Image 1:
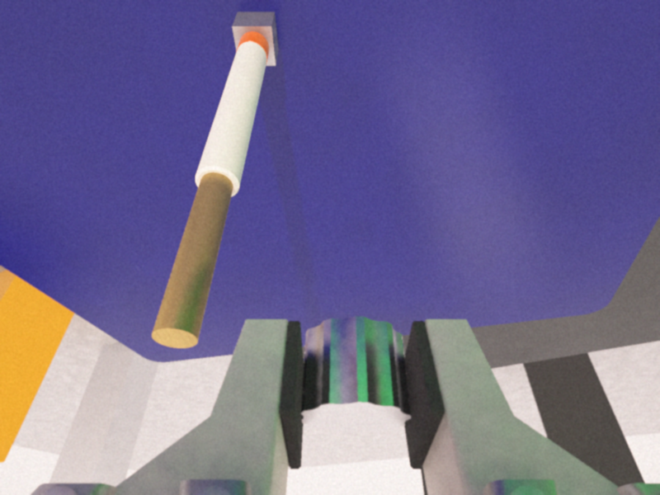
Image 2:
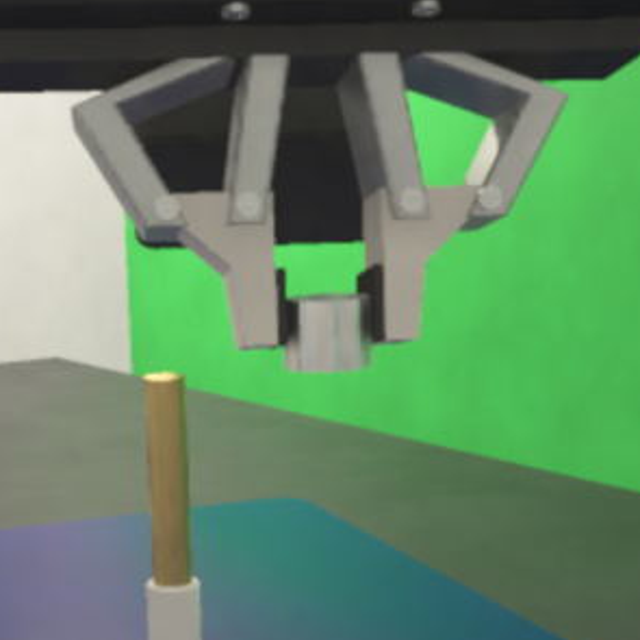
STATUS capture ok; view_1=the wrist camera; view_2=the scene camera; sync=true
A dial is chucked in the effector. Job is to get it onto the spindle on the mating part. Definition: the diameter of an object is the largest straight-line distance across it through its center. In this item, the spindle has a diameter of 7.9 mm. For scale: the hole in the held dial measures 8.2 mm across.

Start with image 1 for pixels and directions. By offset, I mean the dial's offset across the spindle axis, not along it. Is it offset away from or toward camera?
Toward

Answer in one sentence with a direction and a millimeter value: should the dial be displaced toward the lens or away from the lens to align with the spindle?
It should be displaced 7 mm away from the lens.

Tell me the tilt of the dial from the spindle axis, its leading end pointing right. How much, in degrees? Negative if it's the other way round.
1
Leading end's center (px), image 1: (353, 339)
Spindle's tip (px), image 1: (174, 338)
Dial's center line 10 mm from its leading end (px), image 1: (354, 397)
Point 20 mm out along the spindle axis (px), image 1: (140, 465)
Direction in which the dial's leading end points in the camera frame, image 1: [0.02, -0.78, 0.62]
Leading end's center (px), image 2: (327, 366)
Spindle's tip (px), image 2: (164, 376)
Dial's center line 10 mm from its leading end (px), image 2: (326, 314)
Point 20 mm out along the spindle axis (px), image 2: (160, 270)
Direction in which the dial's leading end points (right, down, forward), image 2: [0.05, 0.97, 0.23]
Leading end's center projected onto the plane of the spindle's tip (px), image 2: (327, 369)
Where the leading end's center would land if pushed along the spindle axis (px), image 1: (352, 336)
